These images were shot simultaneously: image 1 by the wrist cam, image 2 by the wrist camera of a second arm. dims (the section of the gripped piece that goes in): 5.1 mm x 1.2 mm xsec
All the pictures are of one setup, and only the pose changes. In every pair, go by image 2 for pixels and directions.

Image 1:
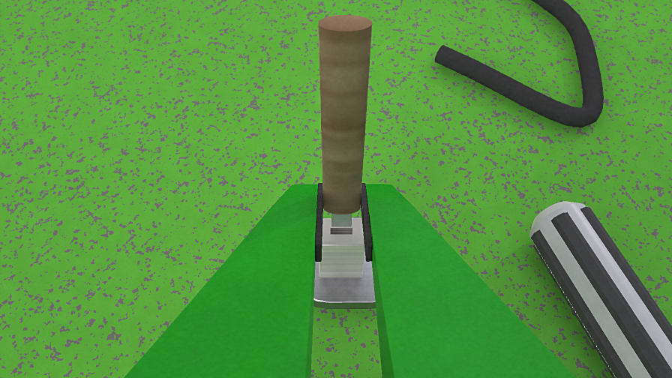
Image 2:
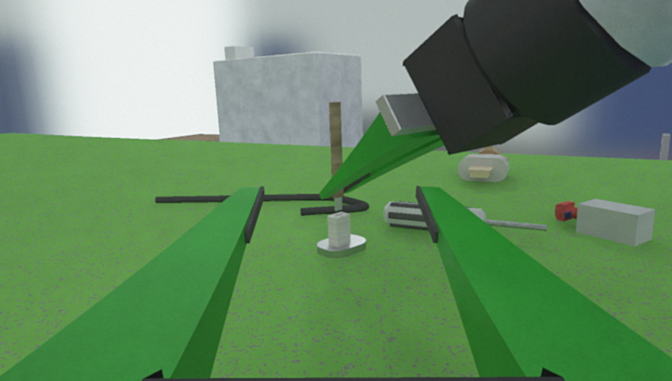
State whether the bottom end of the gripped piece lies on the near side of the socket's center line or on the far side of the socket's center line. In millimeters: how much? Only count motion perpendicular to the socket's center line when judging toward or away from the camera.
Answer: 0.0 mm
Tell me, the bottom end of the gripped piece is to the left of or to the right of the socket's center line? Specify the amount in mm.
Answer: 0.0 mm
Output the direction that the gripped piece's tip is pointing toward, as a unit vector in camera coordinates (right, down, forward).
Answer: [0.04, 0.98, 0.21]

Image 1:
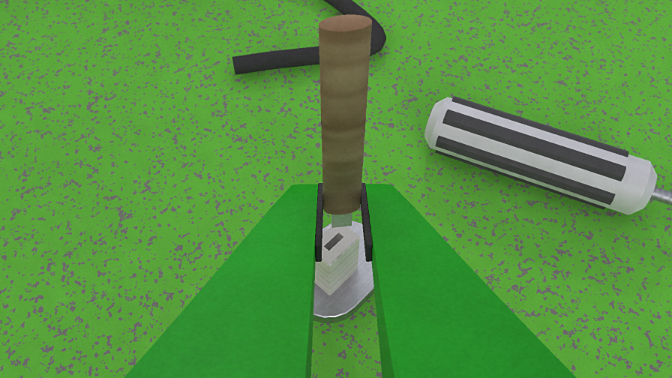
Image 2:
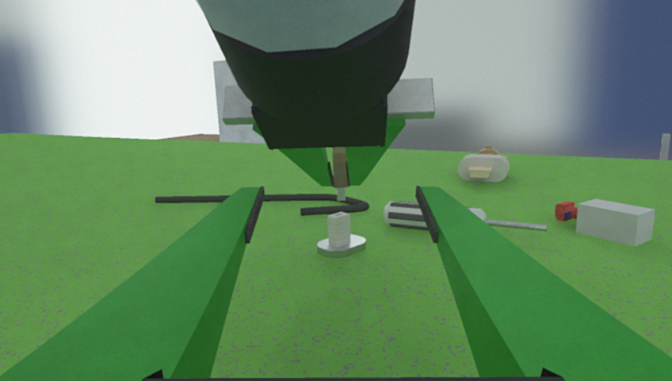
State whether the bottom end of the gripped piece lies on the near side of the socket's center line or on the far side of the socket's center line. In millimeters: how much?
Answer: 0.5 mm to the near side
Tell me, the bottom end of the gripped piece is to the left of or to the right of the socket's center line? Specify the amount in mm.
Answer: 2.0 mm right
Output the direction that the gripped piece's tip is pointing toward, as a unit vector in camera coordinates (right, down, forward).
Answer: [0.04, 0.98, 0.21]

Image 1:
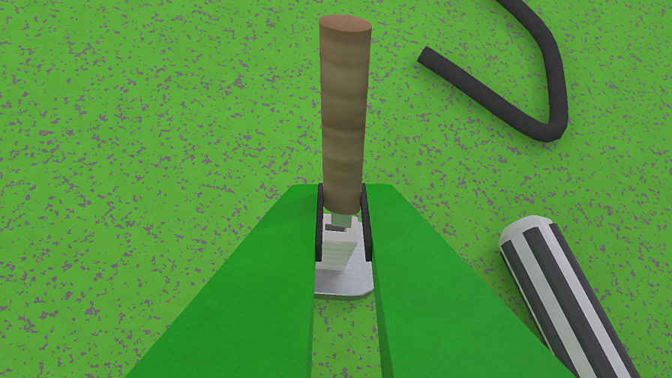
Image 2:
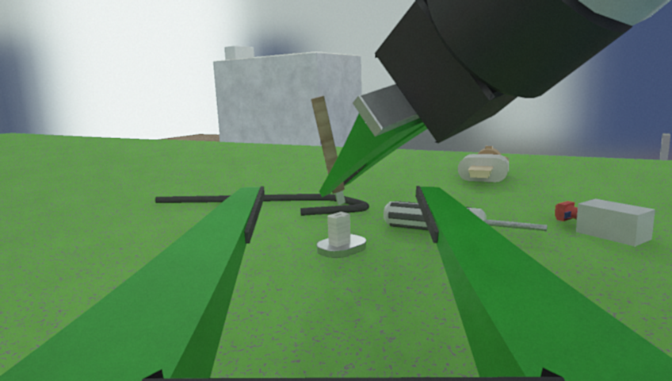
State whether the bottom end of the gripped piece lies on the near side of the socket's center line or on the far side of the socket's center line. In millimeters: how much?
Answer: 2.1 mm to the near side
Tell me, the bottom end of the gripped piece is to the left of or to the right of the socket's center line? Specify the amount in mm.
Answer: 2.0 mm right
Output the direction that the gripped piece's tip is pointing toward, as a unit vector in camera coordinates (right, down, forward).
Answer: [0.21, 0.93, 0.28]

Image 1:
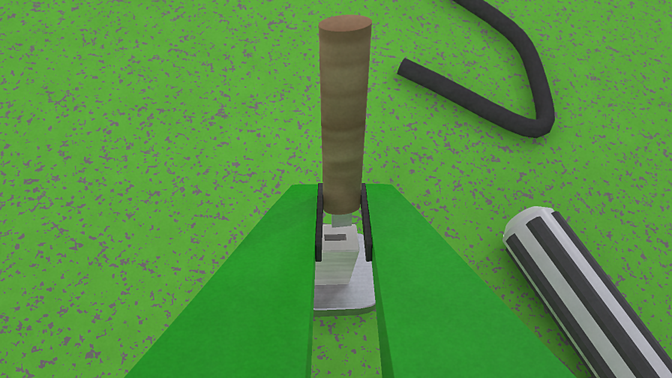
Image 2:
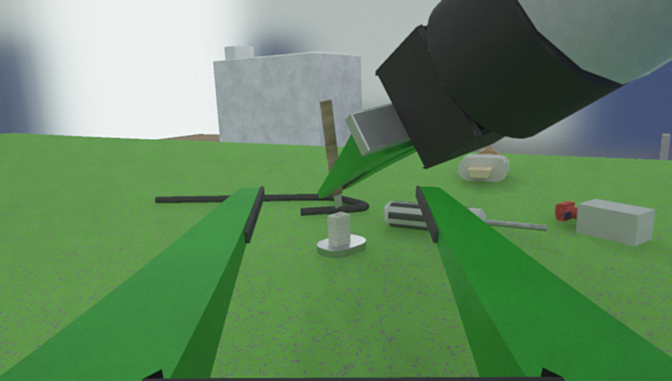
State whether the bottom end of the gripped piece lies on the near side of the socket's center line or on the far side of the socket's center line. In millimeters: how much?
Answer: 1.3 mm to the far side
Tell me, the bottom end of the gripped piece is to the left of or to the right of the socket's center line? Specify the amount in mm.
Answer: 0.2 mm right
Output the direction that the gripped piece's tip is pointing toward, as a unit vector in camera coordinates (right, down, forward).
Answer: [0.12, 0.94, 0.31]

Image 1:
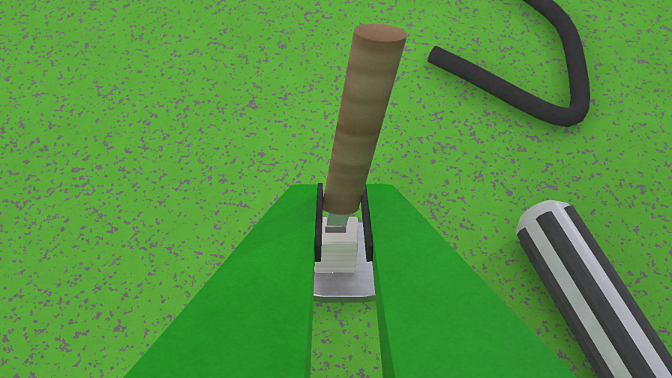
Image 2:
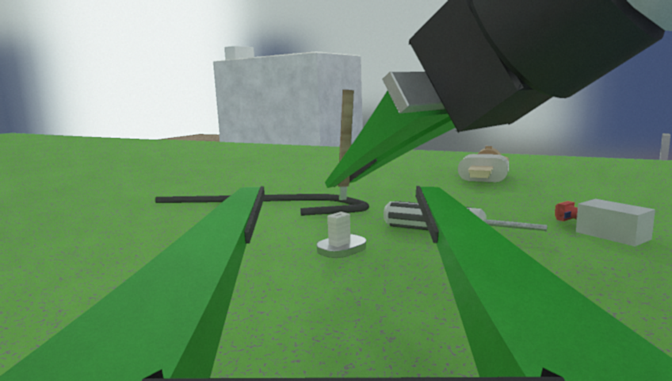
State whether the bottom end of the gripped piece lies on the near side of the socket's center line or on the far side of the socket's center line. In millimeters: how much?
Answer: 2.9 mm to the near side
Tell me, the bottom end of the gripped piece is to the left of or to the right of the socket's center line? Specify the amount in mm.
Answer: 2.9 mm right
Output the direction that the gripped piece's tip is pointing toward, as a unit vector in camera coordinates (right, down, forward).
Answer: [-0.05, 0.99, 0.15]
